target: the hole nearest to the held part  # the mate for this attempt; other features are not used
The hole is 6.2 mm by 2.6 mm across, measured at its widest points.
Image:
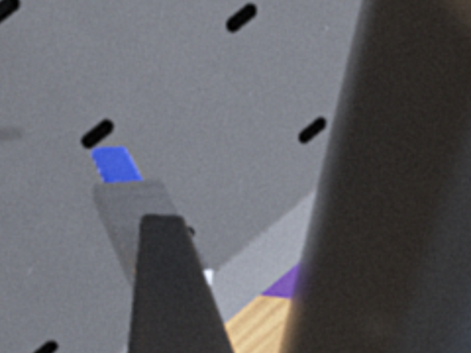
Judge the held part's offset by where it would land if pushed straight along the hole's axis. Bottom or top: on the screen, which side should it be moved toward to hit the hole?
top
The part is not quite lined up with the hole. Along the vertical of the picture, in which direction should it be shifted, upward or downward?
Upward
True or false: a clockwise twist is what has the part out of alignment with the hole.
True
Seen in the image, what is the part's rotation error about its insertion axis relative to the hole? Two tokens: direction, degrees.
clockwise 36.2
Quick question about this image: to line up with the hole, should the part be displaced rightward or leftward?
It should be displaced rightward.
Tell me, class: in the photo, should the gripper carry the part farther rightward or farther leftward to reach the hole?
It should carry it farther rightward.
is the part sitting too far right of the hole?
no
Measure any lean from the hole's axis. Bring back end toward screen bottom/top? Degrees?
Toward screen top, 19.8°
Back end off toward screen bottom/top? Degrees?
Toward screen bottom, 19.8°
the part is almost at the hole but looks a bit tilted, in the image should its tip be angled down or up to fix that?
its tip should be angled down.
